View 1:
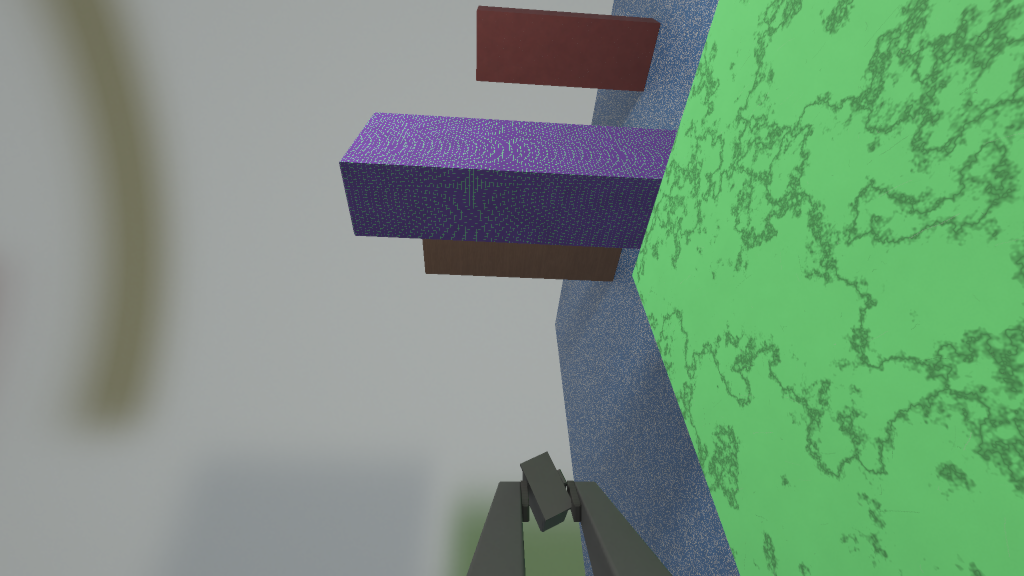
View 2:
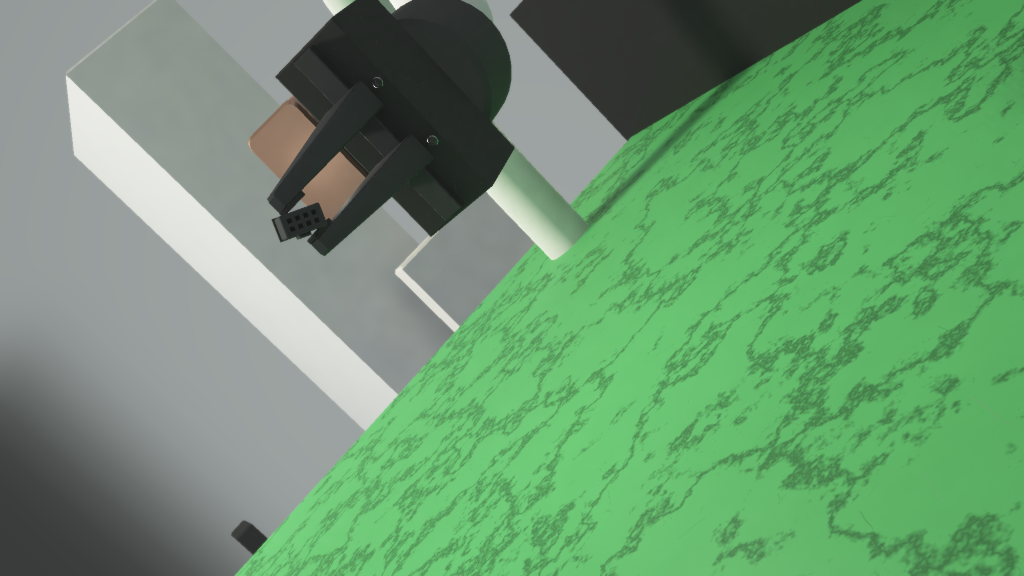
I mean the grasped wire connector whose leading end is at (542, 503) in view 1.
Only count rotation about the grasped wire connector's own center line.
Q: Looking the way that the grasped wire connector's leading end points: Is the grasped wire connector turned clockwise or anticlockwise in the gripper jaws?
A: Anticlockwise

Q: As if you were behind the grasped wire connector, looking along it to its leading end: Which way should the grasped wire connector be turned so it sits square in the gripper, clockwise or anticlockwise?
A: Clockwise
